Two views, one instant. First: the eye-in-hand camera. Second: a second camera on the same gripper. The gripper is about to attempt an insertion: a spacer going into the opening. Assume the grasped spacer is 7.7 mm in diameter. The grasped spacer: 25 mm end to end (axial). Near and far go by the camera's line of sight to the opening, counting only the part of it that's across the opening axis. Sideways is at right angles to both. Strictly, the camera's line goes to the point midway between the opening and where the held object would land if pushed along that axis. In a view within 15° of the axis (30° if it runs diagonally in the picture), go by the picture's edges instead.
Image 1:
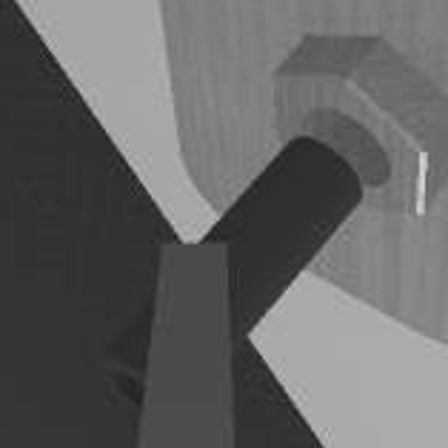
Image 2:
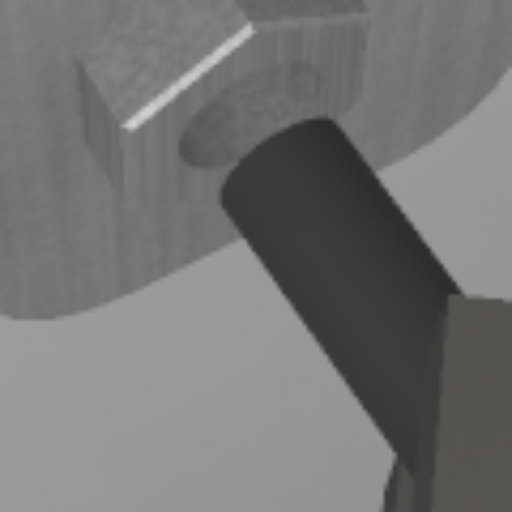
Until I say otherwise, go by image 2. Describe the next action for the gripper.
It's lined up and straight, so push it straight in.
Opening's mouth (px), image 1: (345,147)
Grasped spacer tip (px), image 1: (324,172)
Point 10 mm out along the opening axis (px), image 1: (278,230)
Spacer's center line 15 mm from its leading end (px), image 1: (212,300)
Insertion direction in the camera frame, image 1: [0.56, -0.65, 0.51]
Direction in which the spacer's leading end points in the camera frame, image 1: [0.59, -0.64, 0.50]
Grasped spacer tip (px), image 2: (280,166)
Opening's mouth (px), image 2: (251,115)
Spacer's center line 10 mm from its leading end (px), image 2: (381,305)
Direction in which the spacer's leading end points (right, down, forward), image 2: [-0.58, -0.72, 0.37]
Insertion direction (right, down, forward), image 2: [-0.55, -0.74, 0.38]
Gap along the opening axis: 3 mm
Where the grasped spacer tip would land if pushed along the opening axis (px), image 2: (250,120)
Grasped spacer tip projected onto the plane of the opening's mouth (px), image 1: (346,144)
